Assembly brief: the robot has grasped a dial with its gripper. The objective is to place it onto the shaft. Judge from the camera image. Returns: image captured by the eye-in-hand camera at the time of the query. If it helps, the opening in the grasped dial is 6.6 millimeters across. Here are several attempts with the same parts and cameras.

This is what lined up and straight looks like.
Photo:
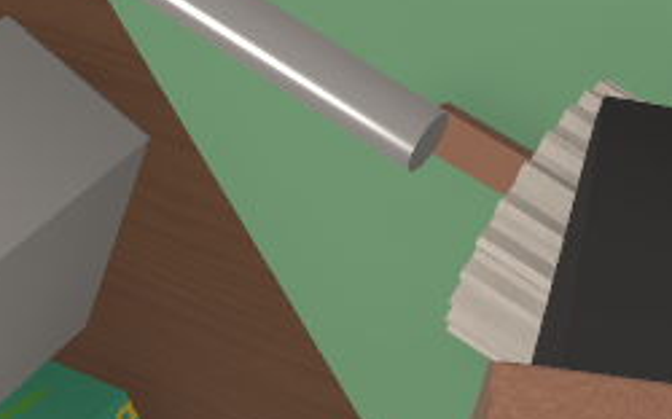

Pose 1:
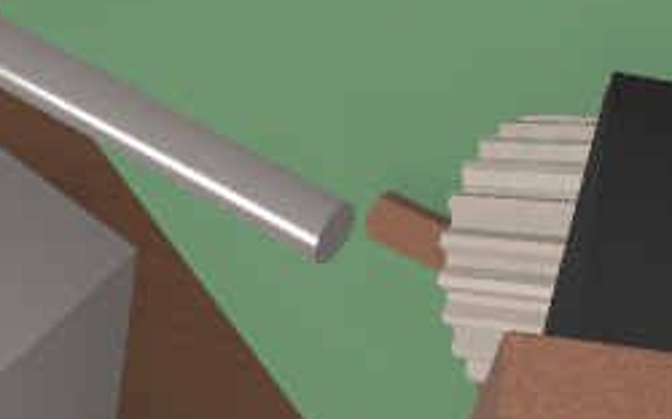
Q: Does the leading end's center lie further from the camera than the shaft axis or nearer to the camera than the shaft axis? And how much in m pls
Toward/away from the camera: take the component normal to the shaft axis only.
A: further, 0.0046 m
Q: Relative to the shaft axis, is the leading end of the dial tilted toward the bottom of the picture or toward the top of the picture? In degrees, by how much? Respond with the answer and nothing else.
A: down, 18°
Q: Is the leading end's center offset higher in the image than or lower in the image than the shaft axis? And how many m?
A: higher, 0.0064 m
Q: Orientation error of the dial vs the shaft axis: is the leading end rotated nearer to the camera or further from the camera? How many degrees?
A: further, 22°
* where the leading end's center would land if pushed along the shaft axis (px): (384, 182)

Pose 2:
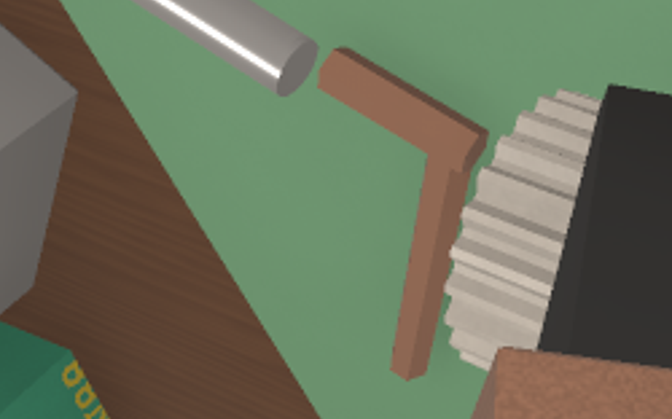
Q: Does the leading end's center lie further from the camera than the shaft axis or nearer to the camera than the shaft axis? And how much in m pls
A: nearer, 0.0010 m
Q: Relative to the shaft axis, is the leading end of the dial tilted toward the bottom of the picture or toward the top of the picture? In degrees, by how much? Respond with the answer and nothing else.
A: down, 11°
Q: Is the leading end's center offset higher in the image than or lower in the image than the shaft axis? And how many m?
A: lower, 0.0011 m
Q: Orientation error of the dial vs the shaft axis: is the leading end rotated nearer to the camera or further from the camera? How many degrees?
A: further, 14°
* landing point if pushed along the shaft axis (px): (288, 76)

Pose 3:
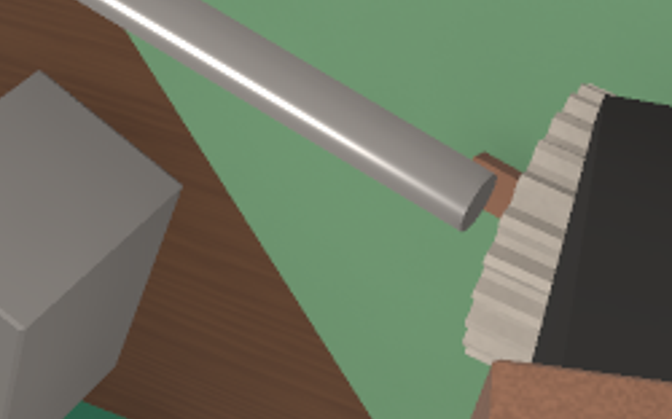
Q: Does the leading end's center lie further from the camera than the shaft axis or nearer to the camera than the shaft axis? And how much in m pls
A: nearer, 0.0040 m
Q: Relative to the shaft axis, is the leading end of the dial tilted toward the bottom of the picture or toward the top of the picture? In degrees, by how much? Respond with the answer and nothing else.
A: down, 7°
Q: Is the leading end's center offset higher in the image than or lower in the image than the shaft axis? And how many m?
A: higher, 0.0011 m
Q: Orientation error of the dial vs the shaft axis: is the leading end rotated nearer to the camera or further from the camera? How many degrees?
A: 0°
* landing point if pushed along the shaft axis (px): (476, 188)
